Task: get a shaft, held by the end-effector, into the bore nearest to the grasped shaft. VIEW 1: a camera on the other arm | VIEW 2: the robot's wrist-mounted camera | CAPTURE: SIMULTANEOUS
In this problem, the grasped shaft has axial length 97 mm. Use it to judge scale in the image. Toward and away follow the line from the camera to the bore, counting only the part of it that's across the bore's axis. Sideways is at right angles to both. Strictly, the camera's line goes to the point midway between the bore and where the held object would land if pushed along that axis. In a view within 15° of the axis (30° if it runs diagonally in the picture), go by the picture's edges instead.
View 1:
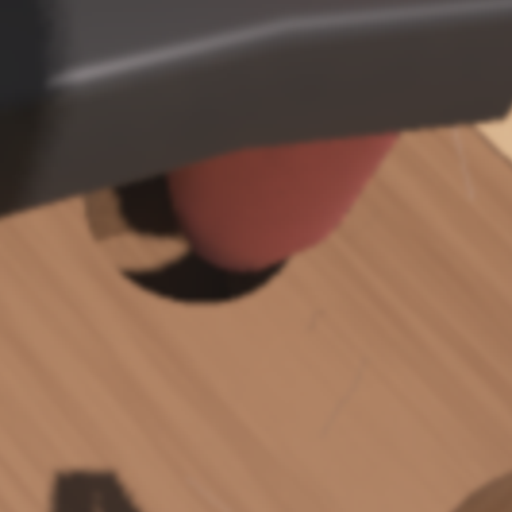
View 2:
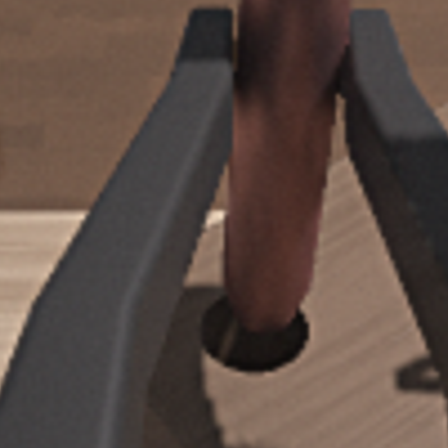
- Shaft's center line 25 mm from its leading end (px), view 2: (273, 215)
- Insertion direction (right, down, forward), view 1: [-0.02, 0.47, 0.88]
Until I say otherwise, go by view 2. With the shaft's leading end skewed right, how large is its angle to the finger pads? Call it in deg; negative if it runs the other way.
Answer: -3
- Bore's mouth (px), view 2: (254, 330)
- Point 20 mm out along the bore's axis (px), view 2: (255, 257)
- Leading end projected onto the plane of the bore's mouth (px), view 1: (233, 219)
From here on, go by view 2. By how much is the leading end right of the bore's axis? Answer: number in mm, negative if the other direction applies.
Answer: 1.6
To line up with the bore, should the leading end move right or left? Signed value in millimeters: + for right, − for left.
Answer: -1.6
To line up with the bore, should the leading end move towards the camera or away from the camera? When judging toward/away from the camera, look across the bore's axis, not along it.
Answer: Towards
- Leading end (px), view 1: (237, 212)
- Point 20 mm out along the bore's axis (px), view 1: (235, 95)
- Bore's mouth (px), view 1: (192, 203)
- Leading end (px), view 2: (263, 309)
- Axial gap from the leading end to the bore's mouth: 1.5 mm
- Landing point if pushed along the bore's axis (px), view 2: (263, 314)
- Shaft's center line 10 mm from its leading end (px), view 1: (261, 166)
